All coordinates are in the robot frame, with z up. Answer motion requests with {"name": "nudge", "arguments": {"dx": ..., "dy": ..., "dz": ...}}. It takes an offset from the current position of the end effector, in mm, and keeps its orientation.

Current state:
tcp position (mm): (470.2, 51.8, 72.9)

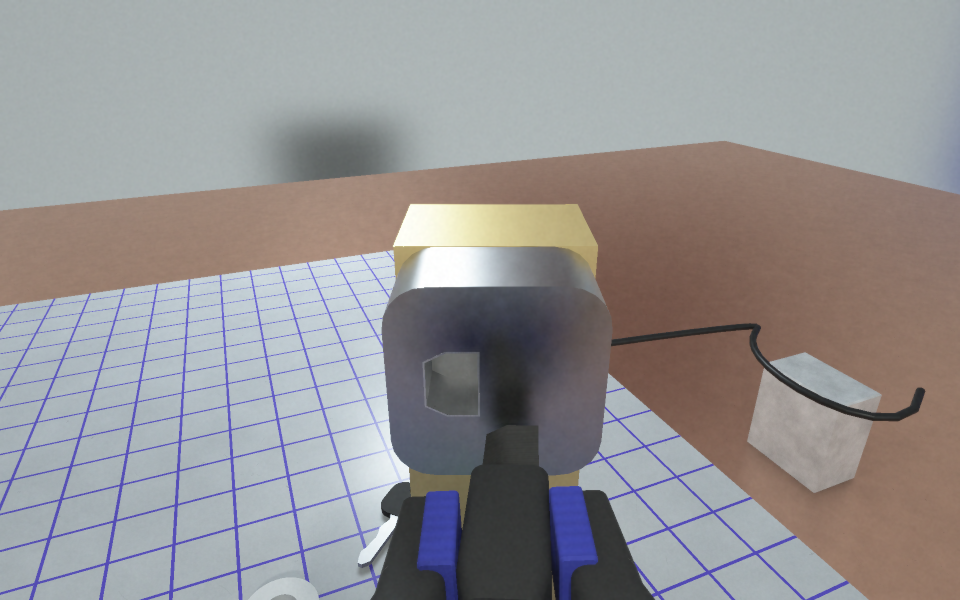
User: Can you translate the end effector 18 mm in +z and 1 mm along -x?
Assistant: {"name": "nudge", "arguments": {"dx": -1.0, "dy": 0.0, "dz": 18.0}}
